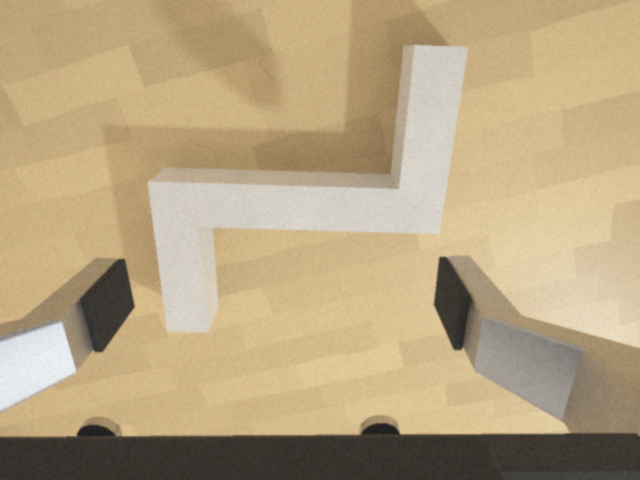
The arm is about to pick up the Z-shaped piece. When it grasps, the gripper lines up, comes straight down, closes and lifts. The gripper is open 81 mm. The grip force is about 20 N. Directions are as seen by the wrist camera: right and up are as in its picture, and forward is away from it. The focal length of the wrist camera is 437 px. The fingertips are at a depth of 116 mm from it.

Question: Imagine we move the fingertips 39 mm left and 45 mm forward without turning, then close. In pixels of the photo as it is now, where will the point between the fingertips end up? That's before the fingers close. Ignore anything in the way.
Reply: [187, 269]

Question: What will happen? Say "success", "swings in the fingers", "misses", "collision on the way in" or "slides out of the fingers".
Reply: success

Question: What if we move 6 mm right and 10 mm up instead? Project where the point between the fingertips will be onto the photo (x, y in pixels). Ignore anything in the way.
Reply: [304, 246]

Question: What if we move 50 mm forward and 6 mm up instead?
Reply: [294, 254]

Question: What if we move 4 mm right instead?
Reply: [298, 281]
